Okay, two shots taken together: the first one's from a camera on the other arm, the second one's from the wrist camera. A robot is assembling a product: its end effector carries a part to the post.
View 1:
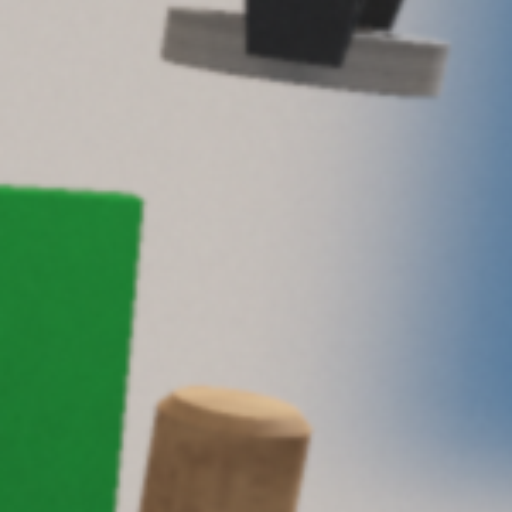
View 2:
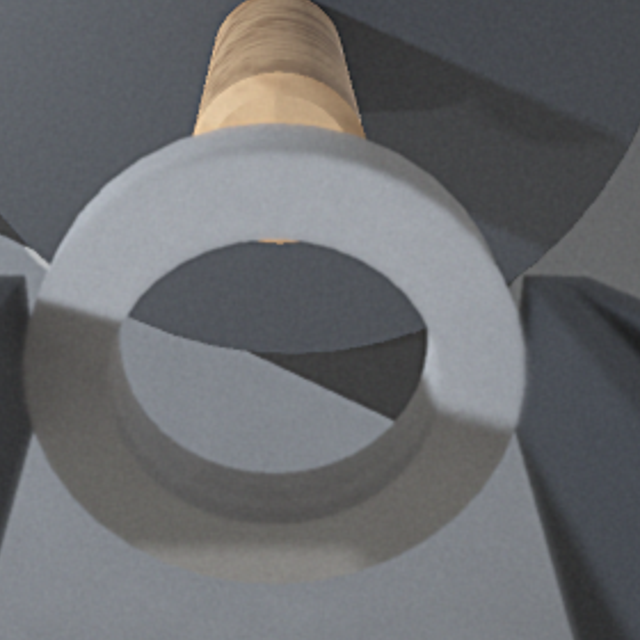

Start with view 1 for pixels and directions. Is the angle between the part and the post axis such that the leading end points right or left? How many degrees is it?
0 deg
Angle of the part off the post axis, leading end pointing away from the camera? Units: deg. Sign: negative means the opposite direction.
0
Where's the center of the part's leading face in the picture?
(298, 77)
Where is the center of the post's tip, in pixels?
(236, 401)
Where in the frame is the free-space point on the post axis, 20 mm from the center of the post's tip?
(266, 234)
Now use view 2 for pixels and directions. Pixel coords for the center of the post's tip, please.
(279, 166)
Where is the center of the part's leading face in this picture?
(274, 347)
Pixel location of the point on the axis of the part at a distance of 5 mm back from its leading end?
(274, 385)
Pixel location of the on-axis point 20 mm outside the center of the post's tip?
(280, 245)
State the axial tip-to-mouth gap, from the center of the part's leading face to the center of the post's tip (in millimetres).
38 mm
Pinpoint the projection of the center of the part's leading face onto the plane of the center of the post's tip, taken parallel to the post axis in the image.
(274, 164)
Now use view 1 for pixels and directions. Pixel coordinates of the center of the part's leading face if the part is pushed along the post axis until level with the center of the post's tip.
(239, 401)
